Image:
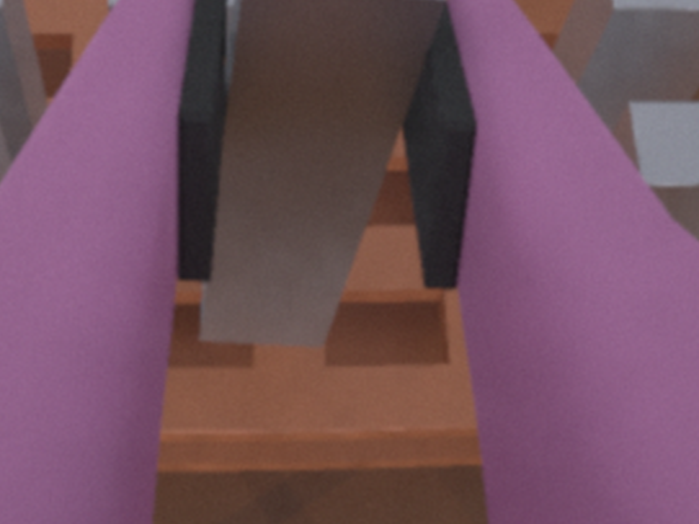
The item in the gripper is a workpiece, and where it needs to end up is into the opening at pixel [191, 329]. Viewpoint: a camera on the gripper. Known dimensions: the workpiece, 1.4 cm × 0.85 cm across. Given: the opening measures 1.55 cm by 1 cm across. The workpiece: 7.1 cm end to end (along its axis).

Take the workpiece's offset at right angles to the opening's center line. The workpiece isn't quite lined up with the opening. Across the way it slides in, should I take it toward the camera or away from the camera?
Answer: away

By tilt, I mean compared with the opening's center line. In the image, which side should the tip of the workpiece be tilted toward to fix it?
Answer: Right

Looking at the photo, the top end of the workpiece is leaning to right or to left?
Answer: right

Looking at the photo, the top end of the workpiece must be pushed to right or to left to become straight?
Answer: left

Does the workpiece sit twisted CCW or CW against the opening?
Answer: It sits twisted 3° CW.

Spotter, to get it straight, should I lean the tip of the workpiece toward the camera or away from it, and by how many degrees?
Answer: Away from the camera, 3°

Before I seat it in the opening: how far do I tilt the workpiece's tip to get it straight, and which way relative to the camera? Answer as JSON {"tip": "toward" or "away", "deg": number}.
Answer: {"tip": "away", "deg": 3}

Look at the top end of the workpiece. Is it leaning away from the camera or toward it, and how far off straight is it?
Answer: Away from the camera, 3 degrees

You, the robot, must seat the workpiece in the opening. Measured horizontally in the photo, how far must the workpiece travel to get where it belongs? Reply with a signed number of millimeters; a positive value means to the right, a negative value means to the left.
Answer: -8 mm
